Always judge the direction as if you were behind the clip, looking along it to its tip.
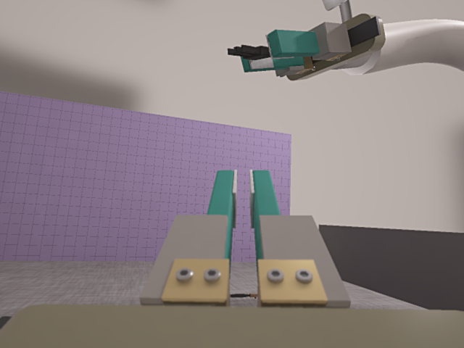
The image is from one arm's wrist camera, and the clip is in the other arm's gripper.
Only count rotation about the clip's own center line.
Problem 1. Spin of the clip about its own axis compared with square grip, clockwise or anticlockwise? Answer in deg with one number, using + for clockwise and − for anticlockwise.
-12
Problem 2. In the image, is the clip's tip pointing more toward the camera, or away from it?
Toward
